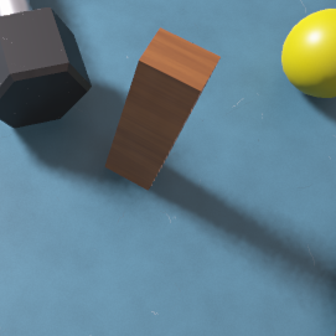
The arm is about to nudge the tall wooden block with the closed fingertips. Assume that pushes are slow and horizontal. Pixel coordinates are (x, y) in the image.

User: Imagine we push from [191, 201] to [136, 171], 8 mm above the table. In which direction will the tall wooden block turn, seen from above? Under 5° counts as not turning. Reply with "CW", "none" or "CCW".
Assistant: CW
